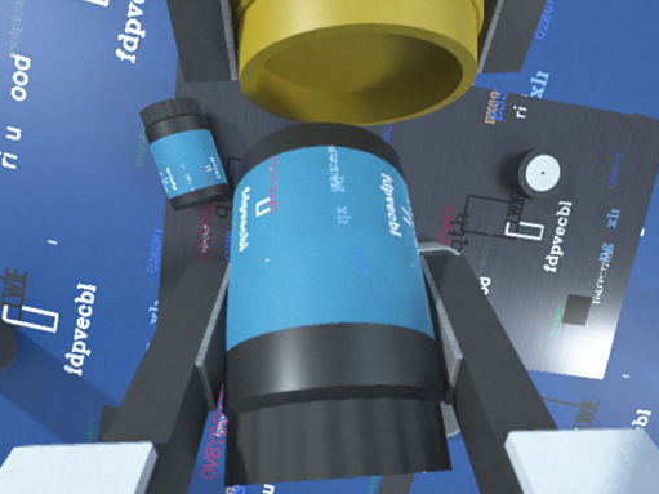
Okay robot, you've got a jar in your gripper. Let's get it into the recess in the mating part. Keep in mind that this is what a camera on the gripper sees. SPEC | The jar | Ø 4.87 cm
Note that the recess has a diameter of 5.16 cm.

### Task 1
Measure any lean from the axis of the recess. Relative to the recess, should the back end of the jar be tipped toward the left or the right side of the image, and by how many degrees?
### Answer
Toward the left side, 3 degrees

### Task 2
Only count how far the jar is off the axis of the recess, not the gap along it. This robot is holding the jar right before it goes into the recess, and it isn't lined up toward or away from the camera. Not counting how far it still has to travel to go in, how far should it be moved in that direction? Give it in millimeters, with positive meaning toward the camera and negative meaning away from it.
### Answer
+17 mm

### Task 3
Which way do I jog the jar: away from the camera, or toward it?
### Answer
toward

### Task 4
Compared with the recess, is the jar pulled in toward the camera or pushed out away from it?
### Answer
Pushed out

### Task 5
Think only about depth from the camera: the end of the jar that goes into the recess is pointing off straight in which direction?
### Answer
Away from the camera

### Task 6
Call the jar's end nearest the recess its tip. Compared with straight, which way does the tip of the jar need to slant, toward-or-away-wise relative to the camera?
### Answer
Toward the camera

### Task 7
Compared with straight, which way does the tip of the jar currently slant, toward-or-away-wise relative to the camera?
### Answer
Away from the camera

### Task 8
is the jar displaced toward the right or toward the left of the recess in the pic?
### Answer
toward the left
